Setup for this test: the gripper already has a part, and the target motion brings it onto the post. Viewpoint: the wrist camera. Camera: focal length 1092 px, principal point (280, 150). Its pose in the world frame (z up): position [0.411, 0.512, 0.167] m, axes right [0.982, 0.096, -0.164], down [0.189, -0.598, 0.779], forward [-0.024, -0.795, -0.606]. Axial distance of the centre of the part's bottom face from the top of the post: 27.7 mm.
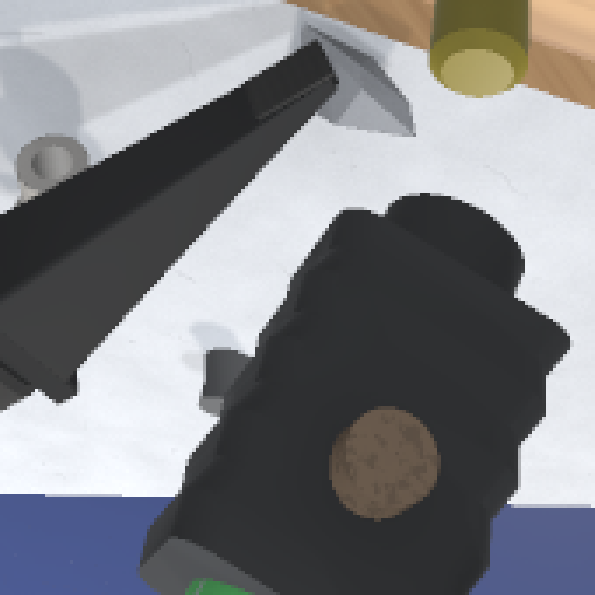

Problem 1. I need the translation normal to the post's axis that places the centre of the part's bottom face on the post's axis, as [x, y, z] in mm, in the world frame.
[1.0, 2.2, 0.0]
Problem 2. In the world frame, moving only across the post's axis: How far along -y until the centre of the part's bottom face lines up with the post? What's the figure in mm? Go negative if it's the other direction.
-2.2
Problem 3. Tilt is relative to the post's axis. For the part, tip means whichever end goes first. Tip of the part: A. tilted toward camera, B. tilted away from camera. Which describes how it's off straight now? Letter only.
B
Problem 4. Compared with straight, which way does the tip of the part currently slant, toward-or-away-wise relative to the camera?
Away from the camera
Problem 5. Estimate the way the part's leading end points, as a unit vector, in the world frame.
[0.29, 0.02, -0.96]
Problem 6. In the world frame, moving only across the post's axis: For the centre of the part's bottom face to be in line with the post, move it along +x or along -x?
+x
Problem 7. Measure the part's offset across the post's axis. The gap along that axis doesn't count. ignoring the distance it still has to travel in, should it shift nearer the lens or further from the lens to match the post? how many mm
nearer the lens, 2.0 mm
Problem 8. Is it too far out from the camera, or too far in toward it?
Too far out from the camera, 2.0 mm.
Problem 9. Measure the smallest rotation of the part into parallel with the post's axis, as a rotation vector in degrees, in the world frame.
[-1, 17, 0]
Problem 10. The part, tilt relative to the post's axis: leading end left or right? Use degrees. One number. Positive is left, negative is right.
-16.8
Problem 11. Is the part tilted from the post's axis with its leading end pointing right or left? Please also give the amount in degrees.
16.8° right
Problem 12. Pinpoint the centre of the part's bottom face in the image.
(453, 242)
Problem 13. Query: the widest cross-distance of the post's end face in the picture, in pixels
72
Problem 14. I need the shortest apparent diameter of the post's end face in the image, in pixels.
48
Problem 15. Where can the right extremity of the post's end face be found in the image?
(513, 75)
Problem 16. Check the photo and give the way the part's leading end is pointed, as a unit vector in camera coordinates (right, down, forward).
[0.44, -0.70, 0.56]
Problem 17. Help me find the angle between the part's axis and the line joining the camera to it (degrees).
56.1
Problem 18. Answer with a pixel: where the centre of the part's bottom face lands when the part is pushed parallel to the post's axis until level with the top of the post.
(466, 82)
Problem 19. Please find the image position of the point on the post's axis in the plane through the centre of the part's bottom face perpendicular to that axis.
(465, 235)
